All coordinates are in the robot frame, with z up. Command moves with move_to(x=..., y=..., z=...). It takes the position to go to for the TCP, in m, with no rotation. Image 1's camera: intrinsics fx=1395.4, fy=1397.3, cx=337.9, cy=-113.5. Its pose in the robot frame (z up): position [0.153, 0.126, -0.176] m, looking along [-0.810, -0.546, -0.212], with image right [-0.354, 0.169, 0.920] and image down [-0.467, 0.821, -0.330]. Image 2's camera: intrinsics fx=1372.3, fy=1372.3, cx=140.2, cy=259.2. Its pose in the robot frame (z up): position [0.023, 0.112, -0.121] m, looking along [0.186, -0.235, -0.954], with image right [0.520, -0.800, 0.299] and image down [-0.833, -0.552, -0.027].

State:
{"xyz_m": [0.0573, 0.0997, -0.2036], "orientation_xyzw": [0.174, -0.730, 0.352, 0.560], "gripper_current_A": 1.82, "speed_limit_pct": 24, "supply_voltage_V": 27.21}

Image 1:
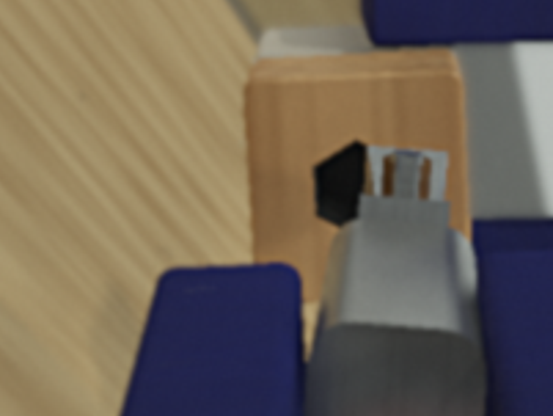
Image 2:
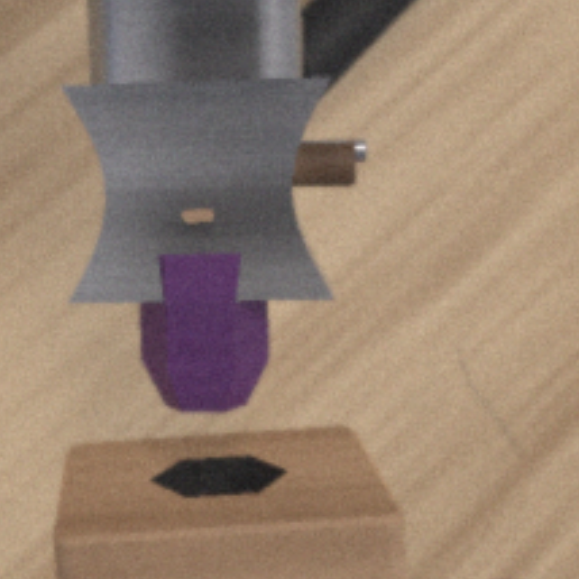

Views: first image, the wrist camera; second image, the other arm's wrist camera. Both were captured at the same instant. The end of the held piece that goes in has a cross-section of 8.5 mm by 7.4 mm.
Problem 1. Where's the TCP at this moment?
[0.0573, 0.0997, -0.2036]

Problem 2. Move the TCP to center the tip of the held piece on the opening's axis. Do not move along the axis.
move_to(x=0.0590, y=0.0986, z=-0.2071)
